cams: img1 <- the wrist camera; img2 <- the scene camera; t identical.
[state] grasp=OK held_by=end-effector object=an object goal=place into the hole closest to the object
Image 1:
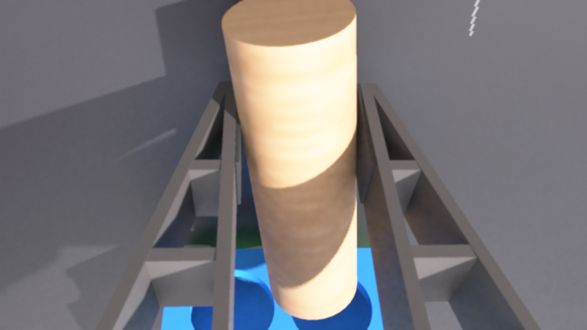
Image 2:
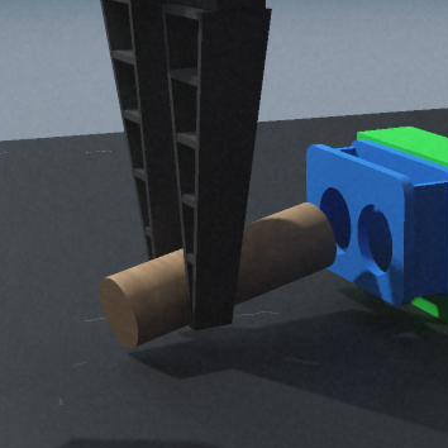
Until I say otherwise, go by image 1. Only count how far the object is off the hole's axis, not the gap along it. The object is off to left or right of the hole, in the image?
Left

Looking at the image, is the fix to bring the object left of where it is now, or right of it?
The fix is to bring it right.

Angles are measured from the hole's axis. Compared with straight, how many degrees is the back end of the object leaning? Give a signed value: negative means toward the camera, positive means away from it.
+6°

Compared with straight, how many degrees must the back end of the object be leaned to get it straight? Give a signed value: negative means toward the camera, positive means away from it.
-6°

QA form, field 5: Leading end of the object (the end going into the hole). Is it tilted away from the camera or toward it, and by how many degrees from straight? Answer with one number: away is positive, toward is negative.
-6°

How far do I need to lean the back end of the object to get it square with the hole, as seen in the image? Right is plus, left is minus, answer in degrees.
11°
